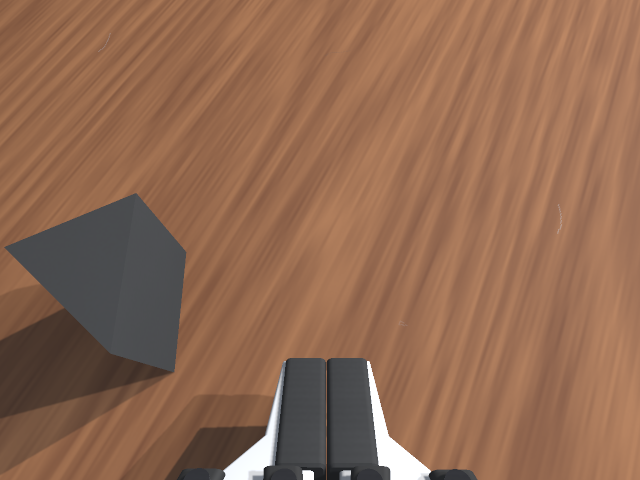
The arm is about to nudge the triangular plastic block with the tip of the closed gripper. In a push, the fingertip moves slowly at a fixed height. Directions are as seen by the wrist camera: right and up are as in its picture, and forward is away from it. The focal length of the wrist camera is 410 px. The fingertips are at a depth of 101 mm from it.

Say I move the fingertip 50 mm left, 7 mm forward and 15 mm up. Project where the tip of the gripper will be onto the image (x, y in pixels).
(134, 317)

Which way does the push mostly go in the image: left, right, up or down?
left

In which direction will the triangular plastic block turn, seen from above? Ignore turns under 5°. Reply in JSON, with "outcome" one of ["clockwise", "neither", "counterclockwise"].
{"outcome": "clockwise"}
